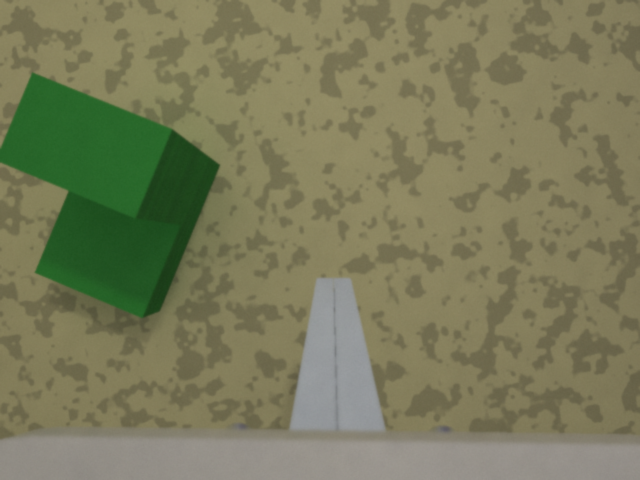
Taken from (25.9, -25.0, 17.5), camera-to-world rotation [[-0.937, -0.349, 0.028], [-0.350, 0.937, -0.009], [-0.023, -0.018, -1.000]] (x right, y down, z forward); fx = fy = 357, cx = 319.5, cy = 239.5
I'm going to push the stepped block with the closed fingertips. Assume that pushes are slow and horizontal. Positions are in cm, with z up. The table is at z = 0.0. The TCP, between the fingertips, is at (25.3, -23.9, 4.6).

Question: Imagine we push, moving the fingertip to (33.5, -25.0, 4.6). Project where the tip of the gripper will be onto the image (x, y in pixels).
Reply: (133, 174)

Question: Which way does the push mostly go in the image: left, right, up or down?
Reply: left

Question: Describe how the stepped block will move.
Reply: It slides, and turns counterclockwise by about 10° (seen from above).

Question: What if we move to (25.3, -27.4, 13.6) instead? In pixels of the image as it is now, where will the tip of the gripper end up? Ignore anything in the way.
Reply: (456, 67)

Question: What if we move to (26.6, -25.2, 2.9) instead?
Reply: (314, 237)

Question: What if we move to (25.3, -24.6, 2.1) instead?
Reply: (338, 260)

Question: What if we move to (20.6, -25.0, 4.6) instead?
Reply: (468, 299)
